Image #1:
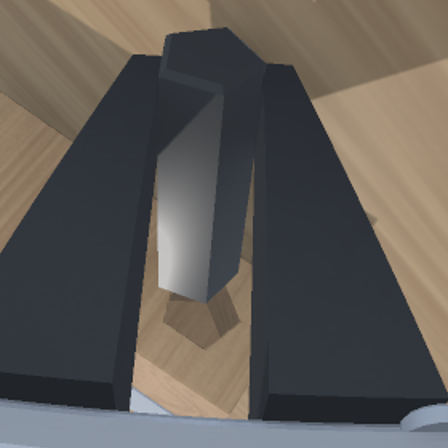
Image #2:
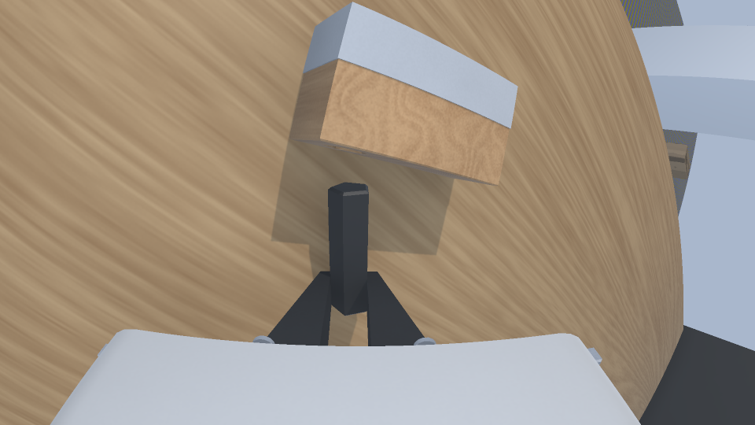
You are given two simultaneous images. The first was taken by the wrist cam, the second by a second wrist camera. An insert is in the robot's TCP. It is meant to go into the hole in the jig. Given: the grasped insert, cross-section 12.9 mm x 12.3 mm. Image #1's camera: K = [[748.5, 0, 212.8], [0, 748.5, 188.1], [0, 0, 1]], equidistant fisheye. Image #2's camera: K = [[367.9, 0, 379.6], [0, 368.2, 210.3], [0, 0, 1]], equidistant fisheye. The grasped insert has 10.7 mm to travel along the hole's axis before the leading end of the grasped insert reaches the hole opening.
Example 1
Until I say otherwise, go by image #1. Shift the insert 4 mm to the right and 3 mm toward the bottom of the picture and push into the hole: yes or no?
No. Swing the insert's rear end 10° to the right and 15° toward the bottom of the picture, pivoting on its tip. Roll it 8° clockwise, as seen from its rear end. Then make that move, and push it straight in.
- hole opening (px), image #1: (202, 308)
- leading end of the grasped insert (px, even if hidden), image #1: (195, 271)
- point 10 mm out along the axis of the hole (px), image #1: (216, 290)
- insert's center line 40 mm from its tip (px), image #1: (207, 75)
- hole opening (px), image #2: (345, 149)
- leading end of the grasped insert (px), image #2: (350, 187)
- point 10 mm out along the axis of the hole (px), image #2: (338, 182)
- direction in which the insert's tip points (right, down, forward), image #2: [0.03, -0.94, -0.34]
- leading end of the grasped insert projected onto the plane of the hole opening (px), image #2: (357, 152)
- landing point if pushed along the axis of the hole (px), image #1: (182, 293)

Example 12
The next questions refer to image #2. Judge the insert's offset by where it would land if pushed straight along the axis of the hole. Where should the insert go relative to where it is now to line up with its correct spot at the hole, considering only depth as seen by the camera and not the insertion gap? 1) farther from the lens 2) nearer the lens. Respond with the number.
2

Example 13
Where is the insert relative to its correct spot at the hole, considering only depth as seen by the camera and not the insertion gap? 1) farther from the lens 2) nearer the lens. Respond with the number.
1
